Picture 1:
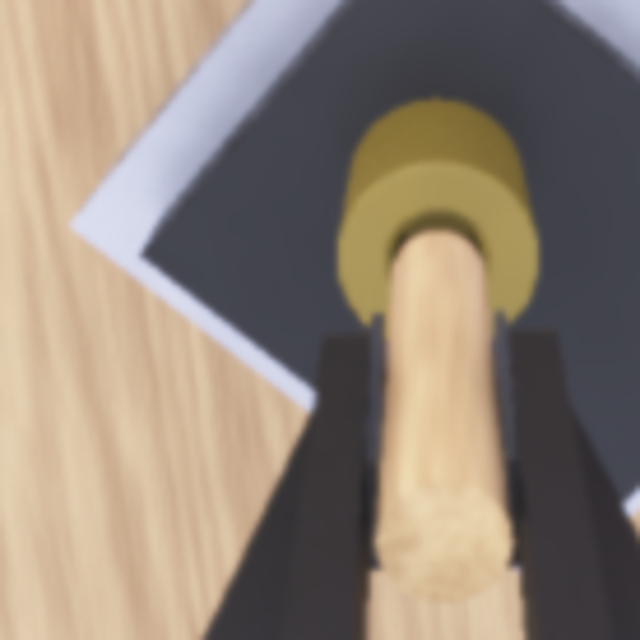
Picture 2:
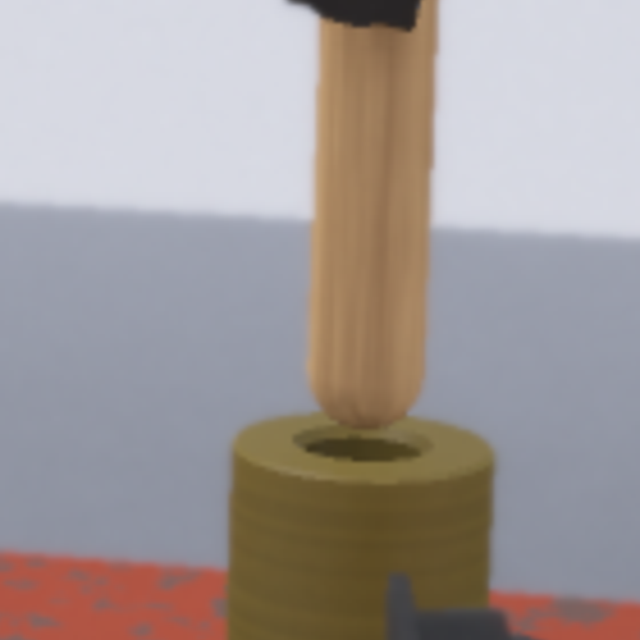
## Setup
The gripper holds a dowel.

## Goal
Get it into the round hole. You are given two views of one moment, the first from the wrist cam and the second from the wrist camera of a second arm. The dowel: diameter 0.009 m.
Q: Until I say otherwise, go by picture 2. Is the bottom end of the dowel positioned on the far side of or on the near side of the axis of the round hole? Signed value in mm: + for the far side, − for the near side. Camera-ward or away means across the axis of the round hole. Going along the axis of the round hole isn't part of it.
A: 0.0
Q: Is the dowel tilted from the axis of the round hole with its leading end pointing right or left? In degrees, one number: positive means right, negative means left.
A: 0
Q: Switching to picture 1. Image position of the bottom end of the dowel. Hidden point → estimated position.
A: (438, 263)
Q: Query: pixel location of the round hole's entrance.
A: (438, 260)
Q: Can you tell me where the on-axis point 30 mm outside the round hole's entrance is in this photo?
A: (440, 365)
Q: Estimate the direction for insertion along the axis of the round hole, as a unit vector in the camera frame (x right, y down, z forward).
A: [0.02, -0.22, 0.98]
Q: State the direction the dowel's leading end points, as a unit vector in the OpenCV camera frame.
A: [0.02, -0.22, 0.98]
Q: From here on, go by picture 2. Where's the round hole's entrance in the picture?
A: (363, 442)
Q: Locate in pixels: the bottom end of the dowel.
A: (363, 427)
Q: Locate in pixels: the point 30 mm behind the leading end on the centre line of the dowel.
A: (378, 41)
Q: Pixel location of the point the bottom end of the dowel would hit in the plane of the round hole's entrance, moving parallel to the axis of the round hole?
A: (363, 442)
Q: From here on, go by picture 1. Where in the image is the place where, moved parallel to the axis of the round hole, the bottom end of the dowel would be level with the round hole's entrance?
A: (438, 260)
